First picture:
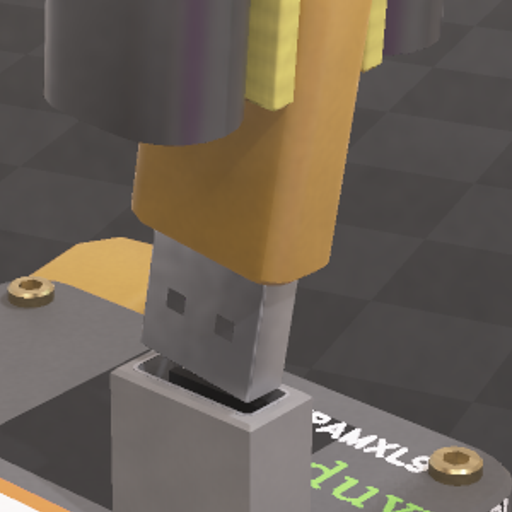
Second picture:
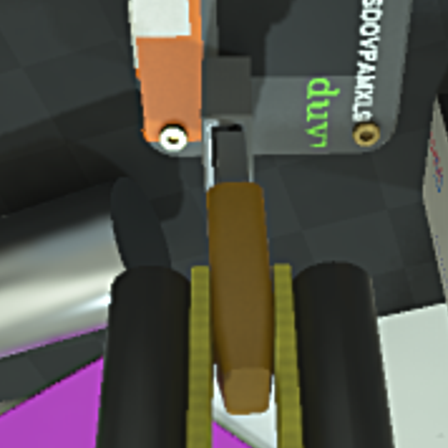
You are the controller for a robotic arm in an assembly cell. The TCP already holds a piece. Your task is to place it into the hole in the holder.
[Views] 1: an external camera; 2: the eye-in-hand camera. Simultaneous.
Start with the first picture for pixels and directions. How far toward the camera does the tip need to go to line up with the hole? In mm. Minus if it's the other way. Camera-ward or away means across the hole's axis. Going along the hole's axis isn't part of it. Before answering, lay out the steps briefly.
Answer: The first picture: tip at (209, 365), hole at (210, 380)
The second picture: tip at (231, 157), hole at (227, 156)
Let g be the gap along the axis, d the offset away from the first picture's camera, and s the offset to the right in the first picture
s ≈ -0.1 mm
In the first picture it looks 1.2 mm out along the axis: 0.88 g + 0.47 d = 1.2
In the second picture it looks 0.2 mm out along the axis: 0.63 g - 0.52 d + 0.57 s = 0.2
Solving: g = 1.0 mm, d = 0.7 mm
Answer: 0.7

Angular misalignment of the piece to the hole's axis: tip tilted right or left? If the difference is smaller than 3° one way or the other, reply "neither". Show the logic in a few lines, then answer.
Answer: Tip at (209, 365)
20 mm back along its center line: (240, 150)
If it were straight, that would be at (209, 142)
The difference has a component of 31.0 px right
At about 12.63 px/mm, that's 31.0 / 12.63 = 2.5 mm
Its back end leans asin(2.5 / 20) = 7° that way, so its tip points left
Answer: Left

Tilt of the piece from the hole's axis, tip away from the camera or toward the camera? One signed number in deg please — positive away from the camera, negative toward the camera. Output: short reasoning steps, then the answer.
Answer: If it were straight, the piece would be seen about 62° from end-on
It's seen about 59° from end-on
Its back end leans 62 - 59 = 3° toward the camera, so its tip points away from the camera
Answer: 3
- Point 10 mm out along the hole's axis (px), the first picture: (210, 271)
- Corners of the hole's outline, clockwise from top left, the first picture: (133, 367), (174, 347), (288, 393), (248, 416)
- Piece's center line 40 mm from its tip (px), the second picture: (246, 383)
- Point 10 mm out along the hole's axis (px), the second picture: (228, 199)
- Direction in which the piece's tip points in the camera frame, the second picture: [-0.07, -0.79, 0.61]
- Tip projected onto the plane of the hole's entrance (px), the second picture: (231, 153)
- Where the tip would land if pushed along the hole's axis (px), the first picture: (209, 376)

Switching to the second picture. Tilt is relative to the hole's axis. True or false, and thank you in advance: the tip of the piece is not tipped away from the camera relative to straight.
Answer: True
